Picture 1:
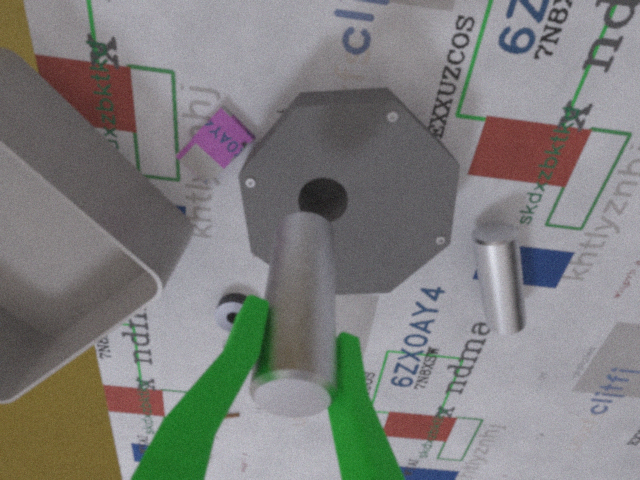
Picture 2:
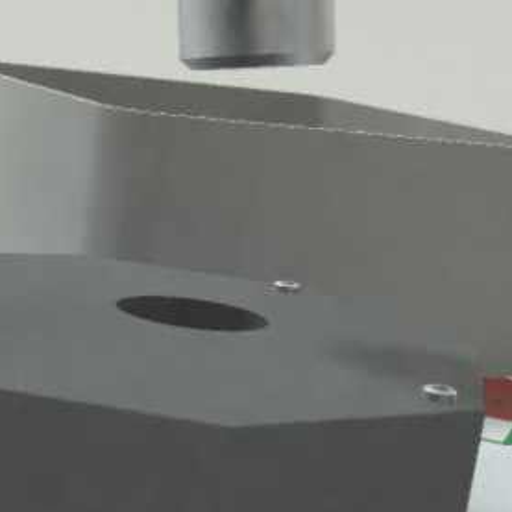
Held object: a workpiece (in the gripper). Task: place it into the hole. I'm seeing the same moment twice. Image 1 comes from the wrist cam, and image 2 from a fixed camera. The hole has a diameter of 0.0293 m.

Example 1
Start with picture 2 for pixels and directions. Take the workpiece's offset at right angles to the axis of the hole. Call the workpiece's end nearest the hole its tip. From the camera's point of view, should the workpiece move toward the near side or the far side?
Toward the near side.

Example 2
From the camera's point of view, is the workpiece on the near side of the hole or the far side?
The far side.

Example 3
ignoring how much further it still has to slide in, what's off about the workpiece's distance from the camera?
it's too far

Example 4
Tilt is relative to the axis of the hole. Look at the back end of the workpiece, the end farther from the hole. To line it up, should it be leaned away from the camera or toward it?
Toward it

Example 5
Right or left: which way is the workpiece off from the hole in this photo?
It's off to the right.

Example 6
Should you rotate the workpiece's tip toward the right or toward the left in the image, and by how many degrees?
Toward the left, 10°

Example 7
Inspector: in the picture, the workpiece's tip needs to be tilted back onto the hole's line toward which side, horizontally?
Left
